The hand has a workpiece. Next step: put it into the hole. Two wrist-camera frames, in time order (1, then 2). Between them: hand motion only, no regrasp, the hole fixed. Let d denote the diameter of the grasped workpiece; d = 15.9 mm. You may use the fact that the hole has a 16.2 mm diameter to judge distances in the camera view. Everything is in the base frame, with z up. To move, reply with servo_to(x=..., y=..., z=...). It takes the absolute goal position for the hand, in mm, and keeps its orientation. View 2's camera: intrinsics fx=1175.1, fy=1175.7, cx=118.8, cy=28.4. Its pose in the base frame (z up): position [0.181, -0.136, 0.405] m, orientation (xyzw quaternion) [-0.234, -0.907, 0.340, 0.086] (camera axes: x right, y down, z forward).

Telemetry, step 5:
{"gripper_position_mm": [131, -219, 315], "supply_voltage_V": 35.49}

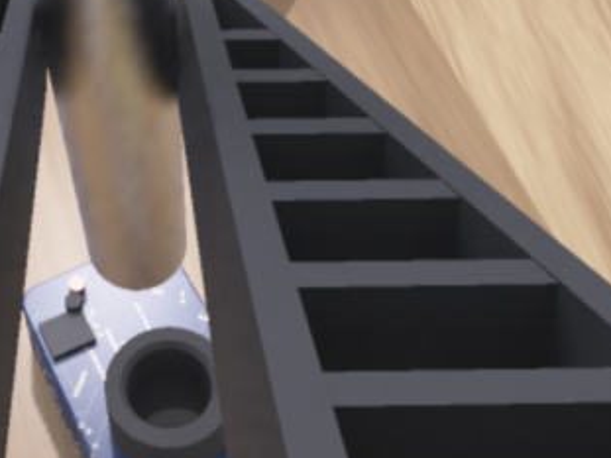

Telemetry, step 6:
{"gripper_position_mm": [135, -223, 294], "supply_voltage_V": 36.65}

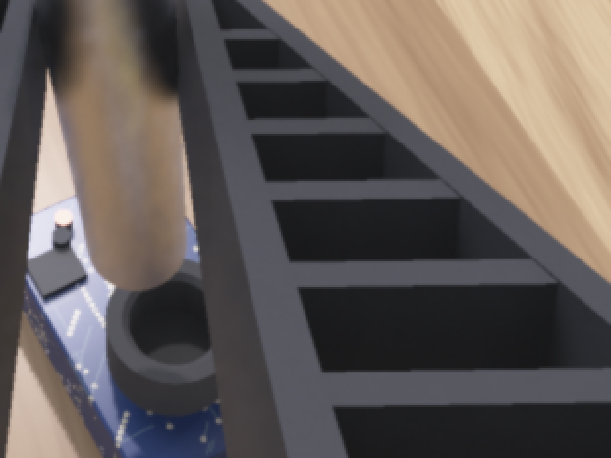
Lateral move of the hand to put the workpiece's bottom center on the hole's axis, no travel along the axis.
servo_to(x=129, y=-220, z=294)
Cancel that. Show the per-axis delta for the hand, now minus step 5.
[4, -4, -21]
